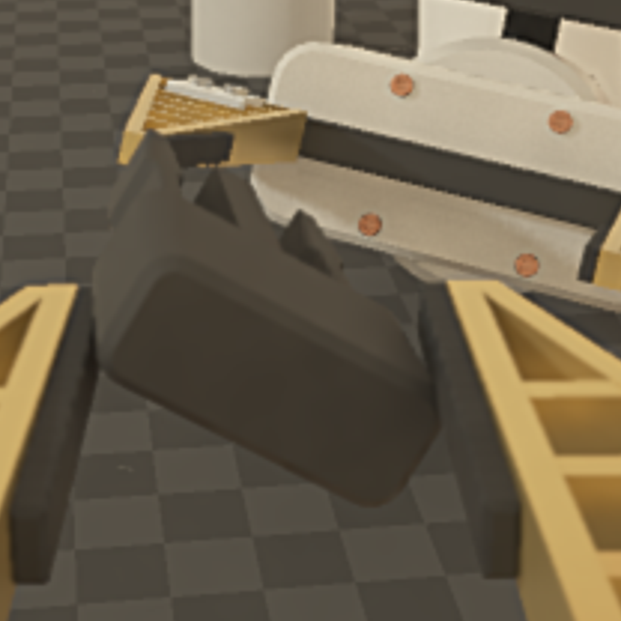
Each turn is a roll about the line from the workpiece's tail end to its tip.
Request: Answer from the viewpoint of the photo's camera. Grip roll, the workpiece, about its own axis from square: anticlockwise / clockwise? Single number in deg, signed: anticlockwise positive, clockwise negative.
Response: -32
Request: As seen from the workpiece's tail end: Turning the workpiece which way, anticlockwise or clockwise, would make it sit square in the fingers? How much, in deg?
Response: 32 deg anticlockwise
